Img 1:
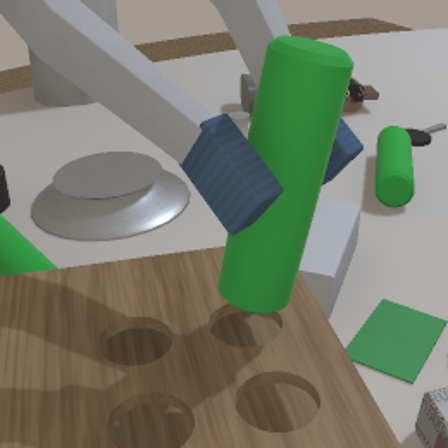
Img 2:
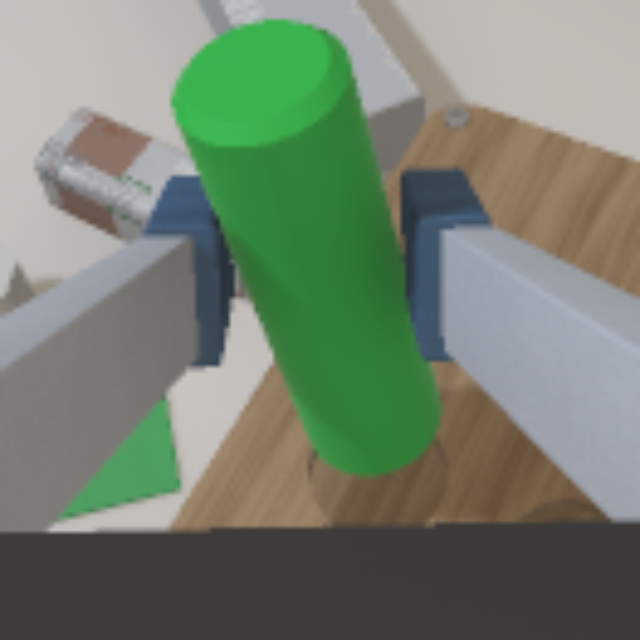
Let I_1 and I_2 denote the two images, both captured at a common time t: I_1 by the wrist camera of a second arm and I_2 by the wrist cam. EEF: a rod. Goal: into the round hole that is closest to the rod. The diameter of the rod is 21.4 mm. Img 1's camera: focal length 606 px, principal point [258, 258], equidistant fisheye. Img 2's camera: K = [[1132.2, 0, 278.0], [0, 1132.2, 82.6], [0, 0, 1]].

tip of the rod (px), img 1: [253, 295]
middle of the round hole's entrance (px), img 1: [245, 323]
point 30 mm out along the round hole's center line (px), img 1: [245, 238]
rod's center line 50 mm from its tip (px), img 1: [291, 135]
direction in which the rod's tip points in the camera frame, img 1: [-0.20, 0.84, 0.51]
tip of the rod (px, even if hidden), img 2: [374, 419]
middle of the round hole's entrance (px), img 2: [377, 470]
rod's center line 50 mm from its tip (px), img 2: [302, 206]
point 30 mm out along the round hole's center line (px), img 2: [371, 382]
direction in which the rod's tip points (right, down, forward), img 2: [0.24, 0.73, 0.64]
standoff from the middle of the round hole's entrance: 11.9 mm
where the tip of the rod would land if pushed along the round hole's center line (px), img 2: [376, 452]
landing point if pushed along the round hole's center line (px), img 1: [252, 327]
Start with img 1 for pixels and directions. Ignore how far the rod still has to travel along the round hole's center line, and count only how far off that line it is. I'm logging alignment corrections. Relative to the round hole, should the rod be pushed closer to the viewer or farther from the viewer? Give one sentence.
It should be pushed farther from the viewer.
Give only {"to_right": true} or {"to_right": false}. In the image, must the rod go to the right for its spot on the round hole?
{"to_right": false}
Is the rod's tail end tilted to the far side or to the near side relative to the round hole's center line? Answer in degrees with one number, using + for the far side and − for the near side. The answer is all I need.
1.4
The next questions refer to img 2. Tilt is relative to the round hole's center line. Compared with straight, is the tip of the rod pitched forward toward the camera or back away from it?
The tip is pitched forward toward the camera.
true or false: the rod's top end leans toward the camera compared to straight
false
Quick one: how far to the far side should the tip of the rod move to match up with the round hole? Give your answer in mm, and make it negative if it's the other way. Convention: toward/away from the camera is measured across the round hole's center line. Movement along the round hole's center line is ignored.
-3.0
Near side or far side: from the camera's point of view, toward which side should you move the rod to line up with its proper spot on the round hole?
Near side
